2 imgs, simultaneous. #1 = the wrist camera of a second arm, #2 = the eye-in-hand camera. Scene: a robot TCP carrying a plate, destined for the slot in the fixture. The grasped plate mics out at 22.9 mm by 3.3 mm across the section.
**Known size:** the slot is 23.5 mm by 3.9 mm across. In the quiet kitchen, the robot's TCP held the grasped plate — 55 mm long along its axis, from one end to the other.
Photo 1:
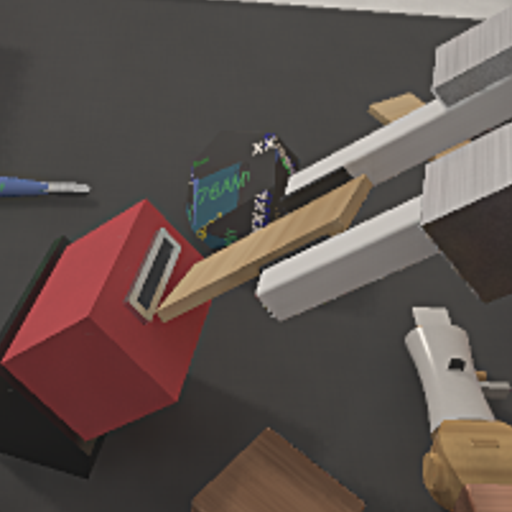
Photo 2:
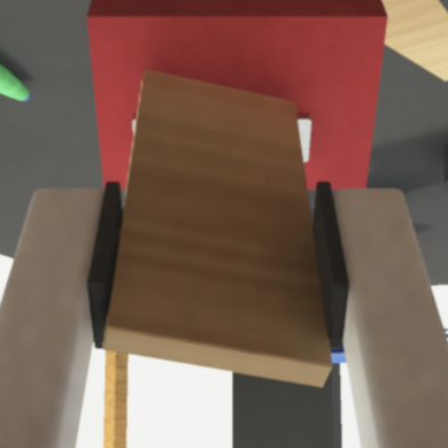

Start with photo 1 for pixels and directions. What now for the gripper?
Twist the plate 14 deg anticlockwise, as seen from its back end. Shift the plate 7.0 mm toward the top of the picture and 4.2 mm nearer to the camera. Then guide it straight in.
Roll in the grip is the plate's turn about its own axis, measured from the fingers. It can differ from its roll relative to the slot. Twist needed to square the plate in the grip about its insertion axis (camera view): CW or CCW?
CCW
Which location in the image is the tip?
x=179, y=292
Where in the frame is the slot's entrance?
x=156, y=272
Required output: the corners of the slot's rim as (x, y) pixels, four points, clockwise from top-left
x=164, y=236, x=174, y=246, x=147, y=311, x=136, y=300
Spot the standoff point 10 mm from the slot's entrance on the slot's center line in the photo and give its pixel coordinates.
x=185, y=256
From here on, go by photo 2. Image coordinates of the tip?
x=218, y=94
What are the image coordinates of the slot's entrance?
x=221, y=141
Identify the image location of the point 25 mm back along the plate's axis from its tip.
x=218, y=190
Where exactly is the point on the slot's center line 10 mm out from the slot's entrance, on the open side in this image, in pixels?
x=221, y=177
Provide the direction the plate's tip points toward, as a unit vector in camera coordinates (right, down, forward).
[0.00, -0.62, 0.78]
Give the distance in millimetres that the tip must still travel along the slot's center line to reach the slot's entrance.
0.1 mm
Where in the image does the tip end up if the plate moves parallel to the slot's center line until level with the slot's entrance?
x=218, y=94
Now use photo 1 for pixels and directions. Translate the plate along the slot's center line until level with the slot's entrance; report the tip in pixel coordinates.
x=178, y=293
